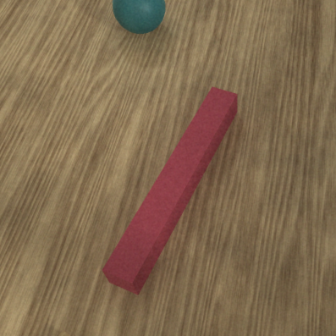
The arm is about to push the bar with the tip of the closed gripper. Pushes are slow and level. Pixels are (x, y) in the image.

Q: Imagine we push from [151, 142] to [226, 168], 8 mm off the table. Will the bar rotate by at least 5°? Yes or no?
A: Yes
